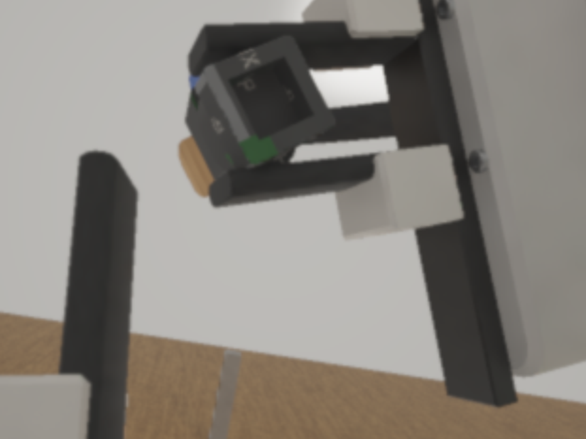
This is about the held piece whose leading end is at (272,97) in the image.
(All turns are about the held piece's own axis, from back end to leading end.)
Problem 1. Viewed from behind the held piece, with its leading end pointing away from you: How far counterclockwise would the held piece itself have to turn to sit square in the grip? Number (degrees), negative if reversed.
18

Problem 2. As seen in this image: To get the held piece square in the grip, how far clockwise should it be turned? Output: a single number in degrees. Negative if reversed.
18

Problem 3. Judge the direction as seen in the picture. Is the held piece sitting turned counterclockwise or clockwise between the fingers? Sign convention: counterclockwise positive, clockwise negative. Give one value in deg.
18

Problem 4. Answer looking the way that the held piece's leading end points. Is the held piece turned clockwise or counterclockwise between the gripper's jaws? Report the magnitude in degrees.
clockwise, 18°
